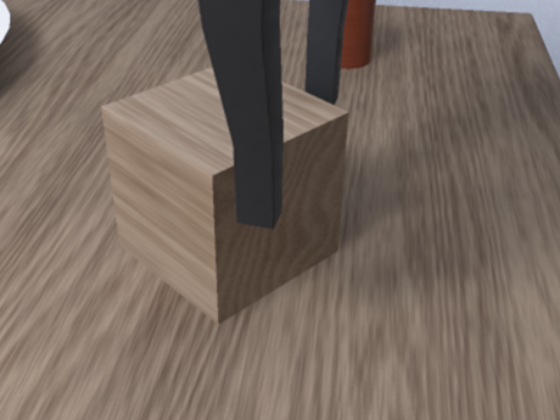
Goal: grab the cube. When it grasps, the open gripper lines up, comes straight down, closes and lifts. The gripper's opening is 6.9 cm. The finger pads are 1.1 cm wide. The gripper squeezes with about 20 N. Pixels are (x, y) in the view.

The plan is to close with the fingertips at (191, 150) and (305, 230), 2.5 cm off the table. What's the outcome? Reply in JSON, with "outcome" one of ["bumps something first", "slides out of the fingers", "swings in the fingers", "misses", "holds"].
{"outcome": "holds"}
